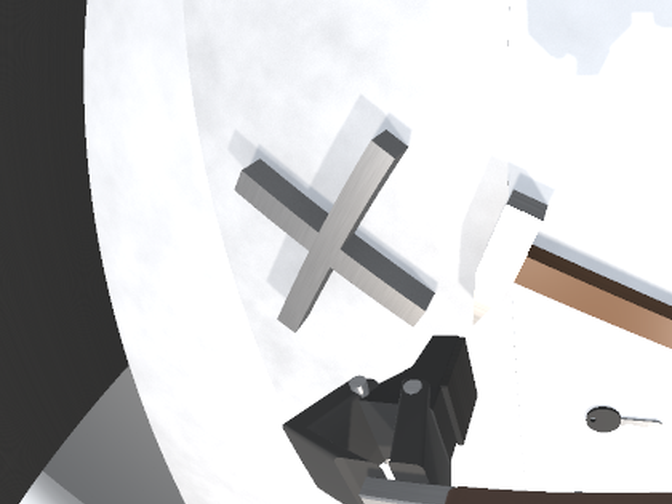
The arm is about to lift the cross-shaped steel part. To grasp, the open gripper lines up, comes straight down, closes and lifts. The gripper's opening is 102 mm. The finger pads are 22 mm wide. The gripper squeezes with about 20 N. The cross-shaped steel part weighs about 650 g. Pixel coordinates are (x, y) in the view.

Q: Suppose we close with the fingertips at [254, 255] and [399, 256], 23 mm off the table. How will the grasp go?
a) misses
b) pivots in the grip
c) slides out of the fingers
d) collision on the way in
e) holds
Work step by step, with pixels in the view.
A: Way in: clear.
Between the pads: nothing. They close 4 mm short of it.
Answer: a
